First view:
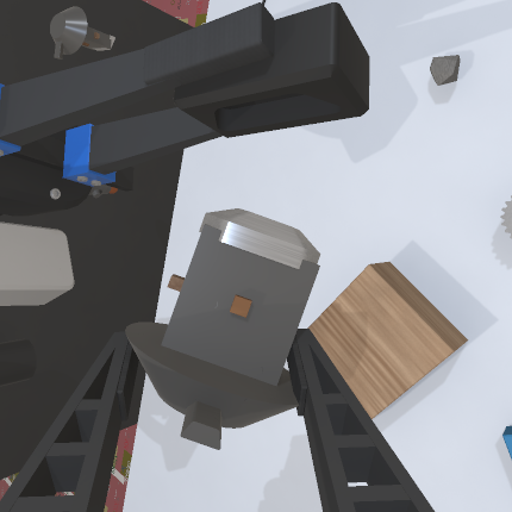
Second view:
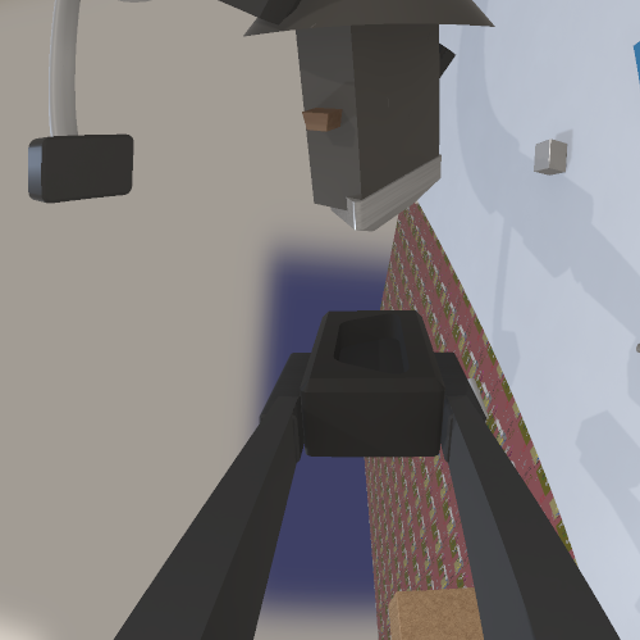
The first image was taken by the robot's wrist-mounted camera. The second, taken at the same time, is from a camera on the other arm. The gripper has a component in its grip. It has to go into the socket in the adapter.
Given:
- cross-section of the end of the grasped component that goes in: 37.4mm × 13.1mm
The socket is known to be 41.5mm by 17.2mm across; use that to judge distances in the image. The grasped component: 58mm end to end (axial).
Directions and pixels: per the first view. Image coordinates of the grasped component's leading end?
[269, 219]
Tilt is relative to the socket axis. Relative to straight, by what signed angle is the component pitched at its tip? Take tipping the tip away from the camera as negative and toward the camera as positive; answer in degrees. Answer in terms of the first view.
+8°
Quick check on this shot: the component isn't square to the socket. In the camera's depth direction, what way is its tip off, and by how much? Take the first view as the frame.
Toward the camera, 8°
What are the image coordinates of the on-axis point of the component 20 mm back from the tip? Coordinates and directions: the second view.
[380, 131]
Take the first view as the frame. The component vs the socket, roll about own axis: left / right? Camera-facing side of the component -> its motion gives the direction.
Right
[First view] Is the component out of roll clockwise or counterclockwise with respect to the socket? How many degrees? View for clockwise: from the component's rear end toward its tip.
34° clockwise
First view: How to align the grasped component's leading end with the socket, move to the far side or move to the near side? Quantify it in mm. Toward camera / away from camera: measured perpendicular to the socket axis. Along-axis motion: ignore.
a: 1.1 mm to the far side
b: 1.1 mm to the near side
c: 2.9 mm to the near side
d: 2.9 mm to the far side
c
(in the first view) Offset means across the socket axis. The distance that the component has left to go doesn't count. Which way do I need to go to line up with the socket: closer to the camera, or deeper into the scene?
Closer to the camera.
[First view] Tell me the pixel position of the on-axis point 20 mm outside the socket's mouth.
[264, 177]
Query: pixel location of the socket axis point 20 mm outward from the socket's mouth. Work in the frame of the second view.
[369, 261]
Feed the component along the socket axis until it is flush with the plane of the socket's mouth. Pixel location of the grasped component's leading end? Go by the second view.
[384, 338]
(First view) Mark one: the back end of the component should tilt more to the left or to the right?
right
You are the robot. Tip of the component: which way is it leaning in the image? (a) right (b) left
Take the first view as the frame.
a
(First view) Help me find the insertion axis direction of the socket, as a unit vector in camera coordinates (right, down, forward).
[0.05, -0.99, 0.15]
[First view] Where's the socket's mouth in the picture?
[267, 112]
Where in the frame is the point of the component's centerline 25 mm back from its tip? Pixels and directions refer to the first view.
[241, 299]
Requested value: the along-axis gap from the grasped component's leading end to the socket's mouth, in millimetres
31.7
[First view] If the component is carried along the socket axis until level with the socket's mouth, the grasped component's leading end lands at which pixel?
[274, 116]
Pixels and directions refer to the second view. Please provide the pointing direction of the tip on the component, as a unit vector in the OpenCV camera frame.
[0.08, 0.76, 0.65]
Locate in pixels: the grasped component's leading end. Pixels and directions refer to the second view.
[383, 212]
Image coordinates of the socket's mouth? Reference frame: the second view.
[370, 338]
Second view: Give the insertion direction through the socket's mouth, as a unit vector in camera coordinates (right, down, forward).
[0.04, 0.93, 0.37]
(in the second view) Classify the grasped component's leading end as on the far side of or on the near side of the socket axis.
Far side
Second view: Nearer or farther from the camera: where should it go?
nearer
